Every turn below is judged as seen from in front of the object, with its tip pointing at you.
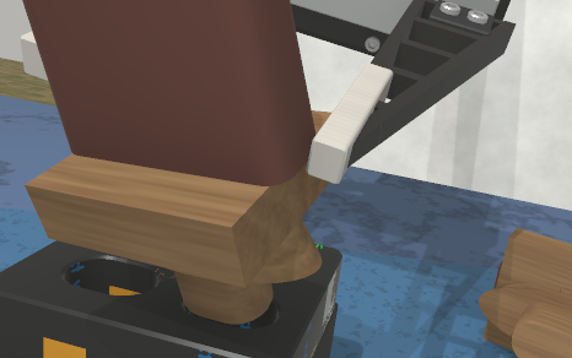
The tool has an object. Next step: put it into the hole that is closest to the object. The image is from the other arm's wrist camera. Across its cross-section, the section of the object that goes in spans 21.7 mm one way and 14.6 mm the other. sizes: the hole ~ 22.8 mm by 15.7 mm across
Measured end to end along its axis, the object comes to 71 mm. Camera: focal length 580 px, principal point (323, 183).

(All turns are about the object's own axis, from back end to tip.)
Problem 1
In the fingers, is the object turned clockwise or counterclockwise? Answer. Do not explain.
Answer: counterclockwise
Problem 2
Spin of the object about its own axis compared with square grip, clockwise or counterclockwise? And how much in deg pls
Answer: counterclockwise, 6°
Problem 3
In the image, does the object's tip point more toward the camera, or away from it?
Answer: away
